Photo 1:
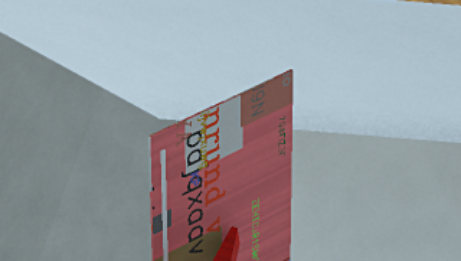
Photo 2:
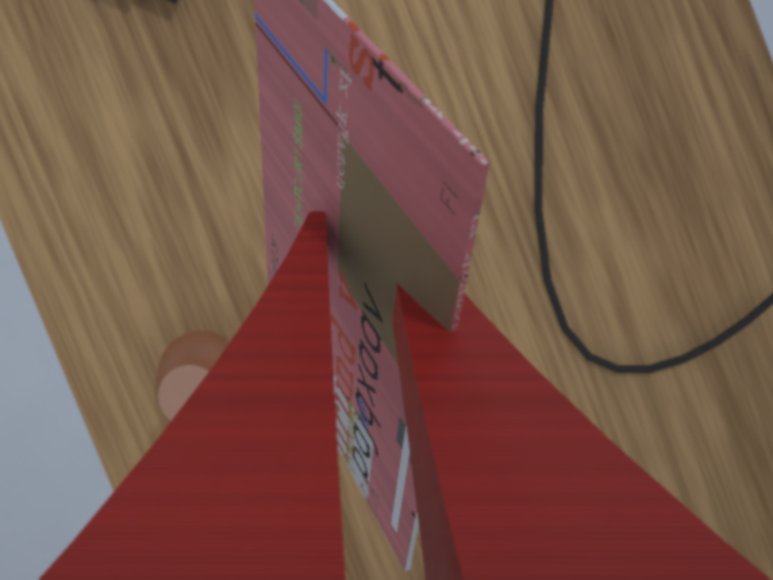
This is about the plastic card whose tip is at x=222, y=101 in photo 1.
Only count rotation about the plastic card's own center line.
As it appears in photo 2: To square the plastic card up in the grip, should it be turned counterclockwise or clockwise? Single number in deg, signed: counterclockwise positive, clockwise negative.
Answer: -25
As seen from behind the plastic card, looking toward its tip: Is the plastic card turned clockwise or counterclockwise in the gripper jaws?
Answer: Counterclockwise
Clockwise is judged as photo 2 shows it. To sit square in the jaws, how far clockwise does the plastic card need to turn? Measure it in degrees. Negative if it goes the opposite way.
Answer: 25
